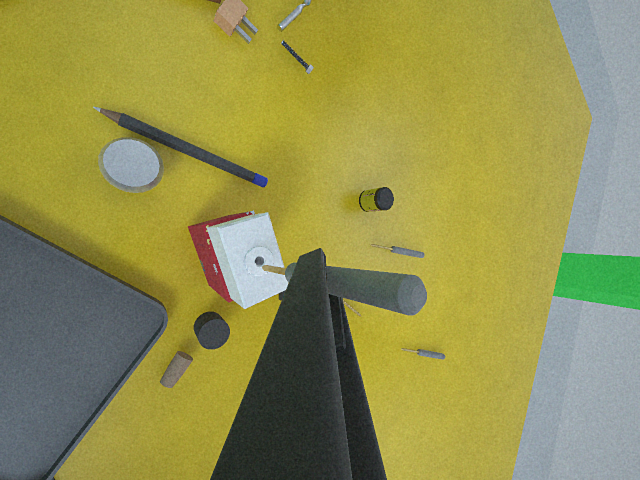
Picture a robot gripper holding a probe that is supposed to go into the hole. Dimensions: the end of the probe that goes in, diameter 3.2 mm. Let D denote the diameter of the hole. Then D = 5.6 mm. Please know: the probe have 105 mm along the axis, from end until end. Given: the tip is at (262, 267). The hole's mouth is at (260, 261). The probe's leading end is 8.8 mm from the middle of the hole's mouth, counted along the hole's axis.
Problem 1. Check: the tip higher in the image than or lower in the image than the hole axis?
Lower
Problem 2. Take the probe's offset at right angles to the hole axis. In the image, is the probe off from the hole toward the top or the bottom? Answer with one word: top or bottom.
bottom
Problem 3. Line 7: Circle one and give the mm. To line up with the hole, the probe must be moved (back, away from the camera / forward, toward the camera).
Back, away from the camera, 1 mm
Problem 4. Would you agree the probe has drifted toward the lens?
Yes
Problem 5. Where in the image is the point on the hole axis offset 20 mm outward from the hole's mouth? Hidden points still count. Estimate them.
(273, 264)
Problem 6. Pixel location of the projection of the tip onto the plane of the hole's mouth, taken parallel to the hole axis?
(256, 265)
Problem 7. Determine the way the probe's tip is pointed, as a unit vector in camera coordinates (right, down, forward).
[-0.51, 0.03, 0.86]
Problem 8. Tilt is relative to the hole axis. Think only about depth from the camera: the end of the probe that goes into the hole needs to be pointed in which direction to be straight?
Toward the camera
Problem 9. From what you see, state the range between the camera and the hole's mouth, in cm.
16.1 cm
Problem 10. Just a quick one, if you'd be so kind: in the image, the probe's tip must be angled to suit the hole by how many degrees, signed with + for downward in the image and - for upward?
-2°
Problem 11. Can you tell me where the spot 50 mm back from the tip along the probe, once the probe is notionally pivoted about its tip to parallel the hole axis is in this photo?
(308, 281)
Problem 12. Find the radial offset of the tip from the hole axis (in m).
0.003 m
